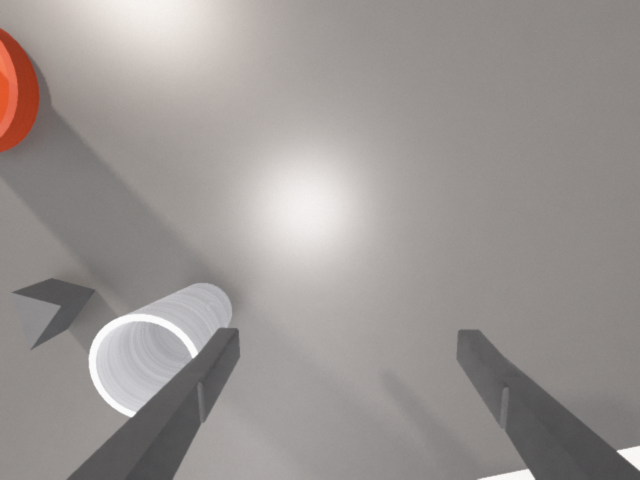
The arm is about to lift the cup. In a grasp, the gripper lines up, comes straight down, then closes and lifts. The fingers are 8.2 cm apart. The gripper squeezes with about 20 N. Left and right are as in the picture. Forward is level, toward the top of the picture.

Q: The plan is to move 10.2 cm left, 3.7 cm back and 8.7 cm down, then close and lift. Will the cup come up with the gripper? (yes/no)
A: yes

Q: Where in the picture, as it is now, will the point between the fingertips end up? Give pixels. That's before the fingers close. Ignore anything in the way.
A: (185, 331)

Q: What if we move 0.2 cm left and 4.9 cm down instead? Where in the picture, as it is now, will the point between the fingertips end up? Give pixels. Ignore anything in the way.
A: (340, 300)

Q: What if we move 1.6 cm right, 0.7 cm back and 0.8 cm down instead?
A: (384, 352)

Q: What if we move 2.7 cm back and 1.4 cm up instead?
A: (346, 431)

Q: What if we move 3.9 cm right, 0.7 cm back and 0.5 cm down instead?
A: (445, 358)
